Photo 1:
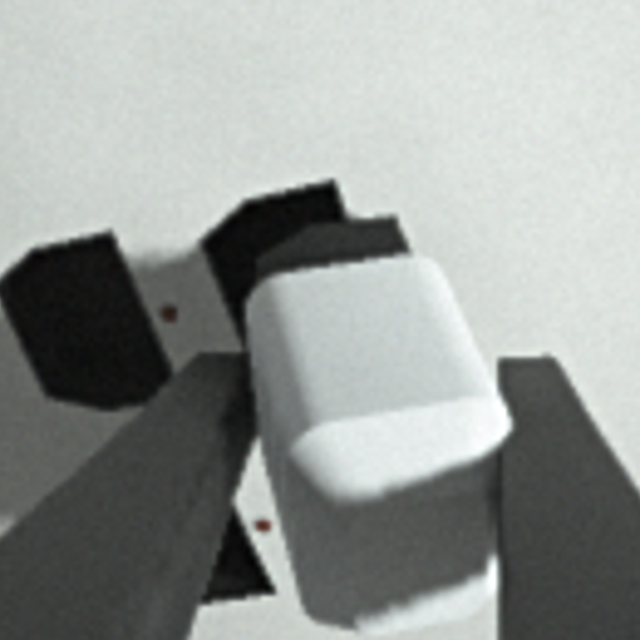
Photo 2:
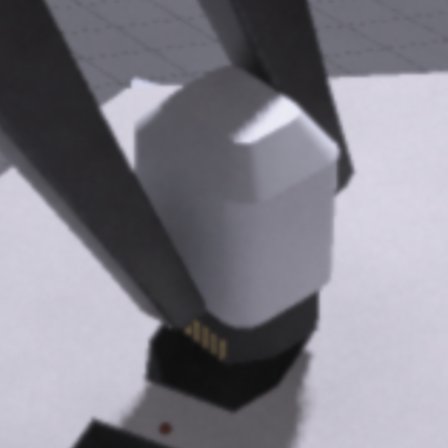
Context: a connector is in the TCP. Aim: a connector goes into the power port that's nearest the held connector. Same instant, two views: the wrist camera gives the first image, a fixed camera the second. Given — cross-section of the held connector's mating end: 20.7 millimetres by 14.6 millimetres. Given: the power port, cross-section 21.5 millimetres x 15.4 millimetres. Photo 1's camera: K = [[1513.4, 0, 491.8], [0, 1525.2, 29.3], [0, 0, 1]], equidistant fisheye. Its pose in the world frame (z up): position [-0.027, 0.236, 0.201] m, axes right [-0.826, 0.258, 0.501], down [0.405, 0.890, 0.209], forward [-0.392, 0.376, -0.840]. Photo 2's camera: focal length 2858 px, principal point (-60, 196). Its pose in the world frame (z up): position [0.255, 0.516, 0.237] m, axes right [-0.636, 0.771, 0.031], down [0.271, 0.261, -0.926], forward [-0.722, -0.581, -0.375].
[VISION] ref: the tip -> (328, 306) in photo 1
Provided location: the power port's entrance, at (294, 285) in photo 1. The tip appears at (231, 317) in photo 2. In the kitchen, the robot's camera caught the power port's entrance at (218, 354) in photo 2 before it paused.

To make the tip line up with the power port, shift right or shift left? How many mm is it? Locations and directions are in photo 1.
left, 4 mm
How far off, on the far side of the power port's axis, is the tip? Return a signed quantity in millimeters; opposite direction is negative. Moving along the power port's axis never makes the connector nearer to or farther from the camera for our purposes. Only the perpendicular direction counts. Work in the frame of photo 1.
-1
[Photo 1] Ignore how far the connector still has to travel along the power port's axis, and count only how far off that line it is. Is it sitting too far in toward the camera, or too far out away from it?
Too far in toward the camera
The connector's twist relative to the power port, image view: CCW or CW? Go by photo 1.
CW
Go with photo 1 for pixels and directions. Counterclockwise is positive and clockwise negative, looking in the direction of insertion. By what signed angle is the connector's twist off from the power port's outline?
-14.9°
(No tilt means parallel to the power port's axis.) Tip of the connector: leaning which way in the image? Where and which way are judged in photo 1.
Left
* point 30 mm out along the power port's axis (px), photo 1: (257, 464)
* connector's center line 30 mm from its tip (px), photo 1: (396, 501)
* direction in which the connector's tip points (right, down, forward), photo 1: [-0.28, -0.42, 0.86]
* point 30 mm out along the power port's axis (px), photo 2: (166, 219)
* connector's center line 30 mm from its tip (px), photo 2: (234, 152)
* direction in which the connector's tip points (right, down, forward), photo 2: [0.05, 0.78, 0.63]
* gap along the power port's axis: 4 mm
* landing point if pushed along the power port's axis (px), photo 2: (237, 335)
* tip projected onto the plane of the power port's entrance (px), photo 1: (332, 284)
